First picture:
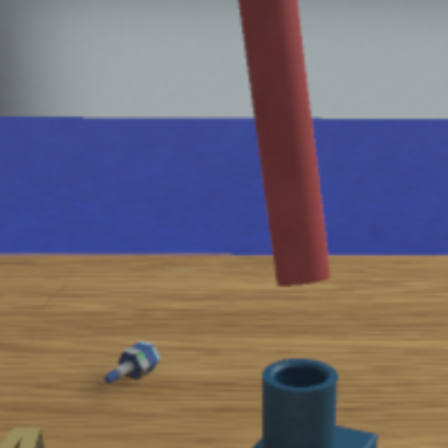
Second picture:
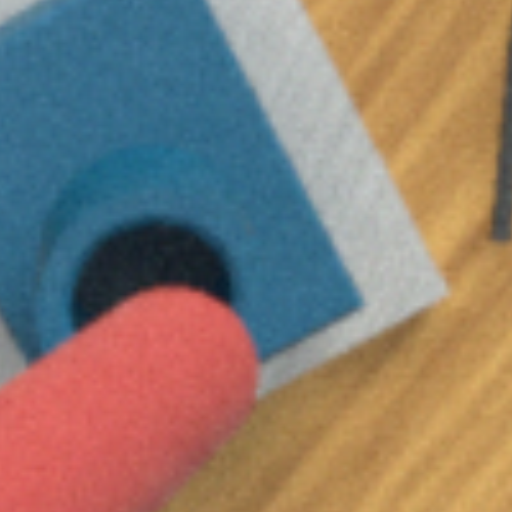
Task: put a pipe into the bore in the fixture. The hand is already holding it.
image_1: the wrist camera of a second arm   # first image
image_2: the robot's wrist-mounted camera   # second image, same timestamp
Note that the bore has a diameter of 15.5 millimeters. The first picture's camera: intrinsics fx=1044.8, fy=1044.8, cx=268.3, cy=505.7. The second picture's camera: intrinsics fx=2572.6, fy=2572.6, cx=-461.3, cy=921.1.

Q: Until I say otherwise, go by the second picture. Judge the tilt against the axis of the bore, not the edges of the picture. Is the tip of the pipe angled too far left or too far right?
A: Too far right
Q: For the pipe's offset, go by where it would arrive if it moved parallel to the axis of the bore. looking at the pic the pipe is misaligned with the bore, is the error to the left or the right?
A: to the right
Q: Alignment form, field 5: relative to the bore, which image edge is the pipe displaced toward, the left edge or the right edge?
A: Right edge
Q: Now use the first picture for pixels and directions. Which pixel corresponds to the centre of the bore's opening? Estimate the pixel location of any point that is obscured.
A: (300, 374)
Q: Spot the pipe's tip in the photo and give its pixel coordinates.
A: (303, 281)
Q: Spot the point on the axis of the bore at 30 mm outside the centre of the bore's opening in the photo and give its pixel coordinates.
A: (302, 275)
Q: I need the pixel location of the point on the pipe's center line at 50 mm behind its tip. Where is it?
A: (279, 89)
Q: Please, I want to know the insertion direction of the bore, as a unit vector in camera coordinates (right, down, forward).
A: [-0.01, 0.84, 0.54]
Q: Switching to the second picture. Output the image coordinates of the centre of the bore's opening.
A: (151, 306)
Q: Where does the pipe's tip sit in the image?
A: (170, 376)
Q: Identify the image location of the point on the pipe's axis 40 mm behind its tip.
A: (36, 485)
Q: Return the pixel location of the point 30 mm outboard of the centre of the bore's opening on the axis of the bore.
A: (161, 377)
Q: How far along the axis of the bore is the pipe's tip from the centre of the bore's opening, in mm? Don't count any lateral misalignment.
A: 28.7 mm
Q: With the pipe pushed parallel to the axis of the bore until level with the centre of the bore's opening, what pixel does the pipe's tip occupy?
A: (159, 309)
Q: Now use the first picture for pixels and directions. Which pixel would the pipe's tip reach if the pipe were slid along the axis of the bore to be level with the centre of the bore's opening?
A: (301, 375)
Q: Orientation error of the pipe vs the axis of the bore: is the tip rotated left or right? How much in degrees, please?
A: Right, 9°
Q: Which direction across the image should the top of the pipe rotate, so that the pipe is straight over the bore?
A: Right
